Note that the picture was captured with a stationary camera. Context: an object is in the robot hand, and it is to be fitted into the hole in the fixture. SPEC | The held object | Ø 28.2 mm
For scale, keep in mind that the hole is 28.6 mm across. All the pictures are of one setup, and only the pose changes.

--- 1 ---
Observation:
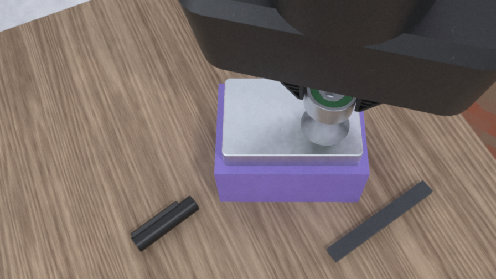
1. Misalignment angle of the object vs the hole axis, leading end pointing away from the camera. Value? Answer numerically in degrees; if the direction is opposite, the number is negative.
-3
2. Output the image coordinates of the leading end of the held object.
(328, 103)
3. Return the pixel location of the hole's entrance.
(325, 124)
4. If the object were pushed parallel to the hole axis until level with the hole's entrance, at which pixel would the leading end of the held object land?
(325, 120)

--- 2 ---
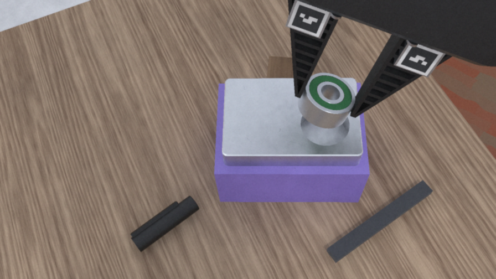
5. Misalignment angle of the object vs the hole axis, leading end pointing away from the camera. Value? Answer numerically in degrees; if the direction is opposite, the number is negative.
-11
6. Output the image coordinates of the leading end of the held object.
(322, 107)
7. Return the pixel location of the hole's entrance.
(325, 124)
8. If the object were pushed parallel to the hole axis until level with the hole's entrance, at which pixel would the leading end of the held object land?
(318, 127)

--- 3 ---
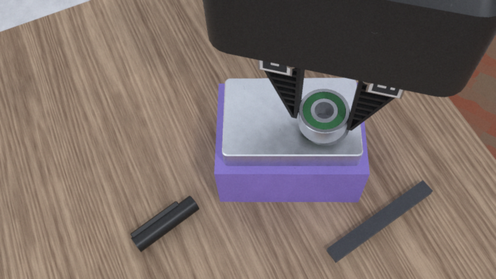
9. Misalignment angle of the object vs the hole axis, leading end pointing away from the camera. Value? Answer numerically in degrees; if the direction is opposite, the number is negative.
+3
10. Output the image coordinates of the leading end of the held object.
(322, 121)
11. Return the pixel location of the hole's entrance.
(325, 124)
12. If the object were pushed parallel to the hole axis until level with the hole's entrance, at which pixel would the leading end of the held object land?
(321, 126)

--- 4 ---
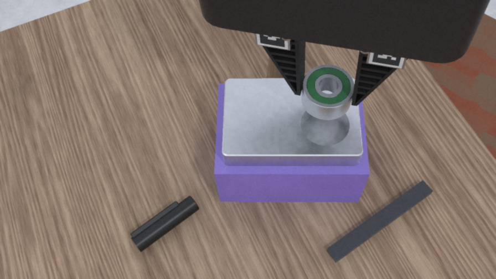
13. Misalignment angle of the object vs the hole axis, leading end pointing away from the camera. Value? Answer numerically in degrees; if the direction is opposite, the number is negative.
0
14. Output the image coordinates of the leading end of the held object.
(326, 98)
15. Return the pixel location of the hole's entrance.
(325, 124)
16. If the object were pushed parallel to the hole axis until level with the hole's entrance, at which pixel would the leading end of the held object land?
(323, 113)

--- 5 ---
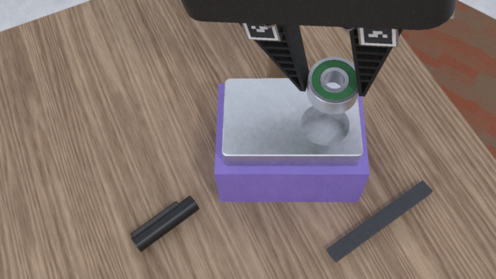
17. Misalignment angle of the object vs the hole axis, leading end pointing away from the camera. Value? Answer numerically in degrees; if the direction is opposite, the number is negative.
+6
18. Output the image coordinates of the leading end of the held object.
(332, 91)
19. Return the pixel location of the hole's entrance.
(325, 124)
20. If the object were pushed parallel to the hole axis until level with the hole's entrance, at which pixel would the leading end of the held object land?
(327, 115)

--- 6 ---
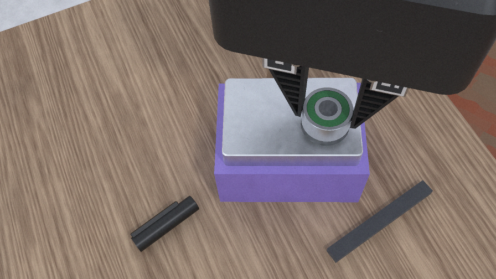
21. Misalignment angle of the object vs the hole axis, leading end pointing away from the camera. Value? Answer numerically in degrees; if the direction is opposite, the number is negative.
0
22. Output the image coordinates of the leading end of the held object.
(325, 120)
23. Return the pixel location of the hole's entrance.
(325, 124)
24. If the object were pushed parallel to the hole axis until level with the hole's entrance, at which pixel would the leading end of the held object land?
(325, 124)

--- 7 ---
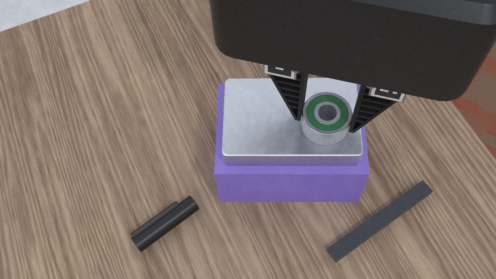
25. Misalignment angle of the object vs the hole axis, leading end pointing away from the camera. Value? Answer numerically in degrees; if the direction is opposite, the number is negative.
0
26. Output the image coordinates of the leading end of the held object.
(325, 124)
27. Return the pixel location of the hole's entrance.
(325, 124)
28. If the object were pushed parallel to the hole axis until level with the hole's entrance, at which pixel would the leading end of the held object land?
(325, 124)
